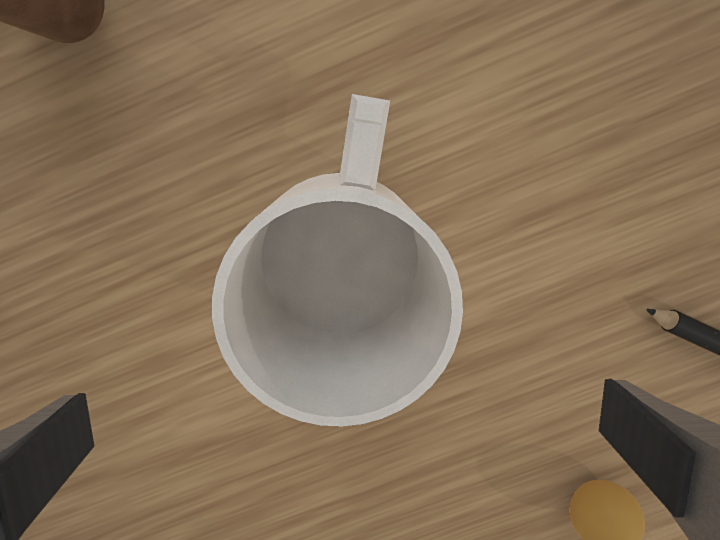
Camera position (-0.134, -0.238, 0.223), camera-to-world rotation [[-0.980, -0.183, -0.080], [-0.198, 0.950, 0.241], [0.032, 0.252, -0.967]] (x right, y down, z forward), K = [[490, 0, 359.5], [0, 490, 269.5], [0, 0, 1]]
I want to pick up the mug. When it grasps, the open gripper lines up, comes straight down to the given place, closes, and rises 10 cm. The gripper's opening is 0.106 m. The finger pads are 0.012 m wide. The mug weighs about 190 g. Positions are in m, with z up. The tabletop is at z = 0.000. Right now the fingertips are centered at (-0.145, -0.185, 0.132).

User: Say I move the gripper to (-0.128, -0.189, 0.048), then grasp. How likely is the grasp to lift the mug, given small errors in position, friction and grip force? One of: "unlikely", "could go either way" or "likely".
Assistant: could go either way

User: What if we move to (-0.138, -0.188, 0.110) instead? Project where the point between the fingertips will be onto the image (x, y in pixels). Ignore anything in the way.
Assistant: (322, 349)

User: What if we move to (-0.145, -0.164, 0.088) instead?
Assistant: (334, 396)
